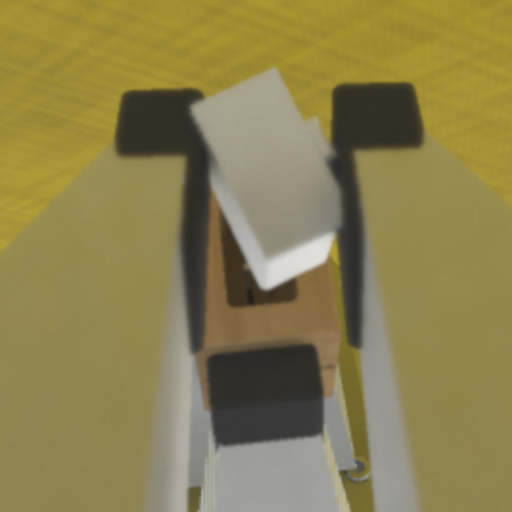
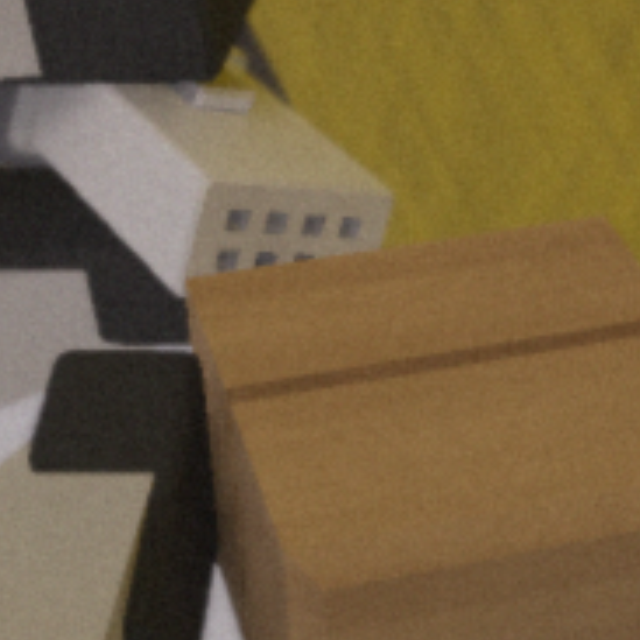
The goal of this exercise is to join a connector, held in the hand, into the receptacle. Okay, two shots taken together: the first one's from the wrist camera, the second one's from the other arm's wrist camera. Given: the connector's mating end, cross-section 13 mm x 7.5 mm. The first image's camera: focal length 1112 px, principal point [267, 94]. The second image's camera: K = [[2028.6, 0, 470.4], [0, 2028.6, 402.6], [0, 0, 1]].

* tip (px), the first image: [267, 219]
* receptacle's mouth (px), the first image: [257, 249]
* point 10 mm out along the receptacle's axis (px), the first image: [255, 210]
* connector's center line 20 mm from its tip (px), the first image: [270, 171]
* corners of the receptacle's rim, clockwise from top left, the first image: [217, 200], [285, 194], [299, 301], [227, 309]
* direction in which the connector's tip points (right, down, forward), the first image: [-0.01, 0.31, 0.95]
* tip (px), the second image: [289, 244]
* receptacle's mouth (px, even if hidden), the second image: [401, 376]
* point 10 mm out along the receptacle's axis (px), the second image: [354, 282]
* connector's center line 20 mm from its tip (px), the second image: [146, 113]
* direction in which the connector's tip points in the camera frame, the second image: [0.52, 0.48, -0.71]
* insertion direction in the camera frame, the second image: [0.29, 0.54, -0.79]
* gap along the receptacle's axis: 14 mm
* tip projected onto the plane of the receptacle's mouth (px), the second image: [346, 369]
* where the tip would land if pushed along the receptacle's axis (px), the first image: [268, 272]

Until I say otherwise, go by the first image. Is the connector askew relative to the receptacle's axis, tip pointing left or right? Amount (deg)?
left, 1°

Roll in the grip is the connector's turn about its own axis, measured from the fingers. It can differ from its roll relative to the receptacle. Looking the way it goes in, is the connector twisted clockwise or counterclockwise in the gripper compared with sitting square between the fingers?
It's twisted counterclockwise in the gripper.

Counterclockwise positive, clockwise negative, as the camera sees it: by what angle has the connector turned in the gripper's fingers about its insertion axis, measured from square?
24°

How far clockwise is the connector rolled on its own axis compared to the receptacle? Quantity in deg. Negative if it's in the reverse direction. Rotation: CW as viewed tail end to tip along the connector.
-20

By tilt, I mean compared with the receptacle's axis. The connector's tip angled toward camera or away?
away

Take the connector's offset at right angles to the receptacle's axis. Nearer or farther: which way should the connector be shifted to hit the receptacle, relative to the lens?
Farther

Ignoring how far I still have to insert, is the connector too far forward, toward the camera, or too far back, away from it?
It's too far forward.
